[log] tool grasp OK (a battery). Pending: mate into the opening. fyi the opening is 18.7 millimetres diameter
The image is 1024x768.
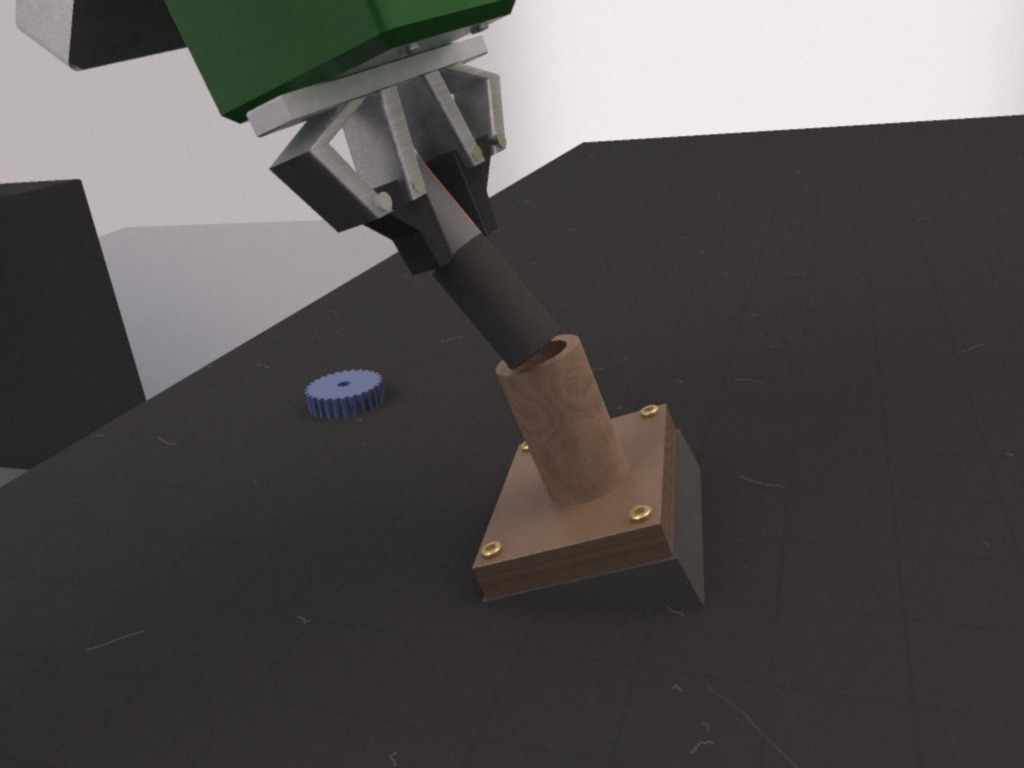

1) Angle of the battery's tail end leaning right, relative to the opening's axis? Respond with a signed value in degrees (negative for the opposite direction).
-17
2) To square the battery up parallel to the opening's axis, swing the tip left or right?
left
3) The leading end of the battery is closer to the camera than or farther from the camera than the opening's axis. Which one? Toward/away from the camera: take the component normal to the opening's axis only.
closer
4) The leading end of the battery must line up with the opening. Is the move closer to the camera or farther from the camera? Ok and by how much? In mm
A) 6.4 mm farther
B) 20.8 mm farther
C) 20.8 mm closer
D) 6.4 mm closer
A
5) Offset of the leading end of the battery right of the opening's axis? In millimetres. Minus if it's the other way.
0.4
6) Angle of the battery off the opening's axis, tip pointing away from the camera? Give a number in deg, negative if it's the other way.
-12
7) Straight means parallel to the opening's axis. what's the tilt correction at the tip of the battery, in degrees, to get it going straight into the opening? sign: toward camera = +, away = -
-12°
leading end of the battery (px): (536, 350)
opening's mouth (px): (537, 354)
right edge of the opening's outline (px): (566, 342)
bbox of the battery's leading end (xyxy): [512, 329, 561, 370]
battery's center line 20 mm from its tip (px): (491, 296)
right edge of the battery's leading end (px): (561, 329)
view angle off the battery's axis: 86°
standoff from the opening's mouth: 3.2 mm
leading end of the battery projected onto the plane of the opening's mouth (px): (540, 360)
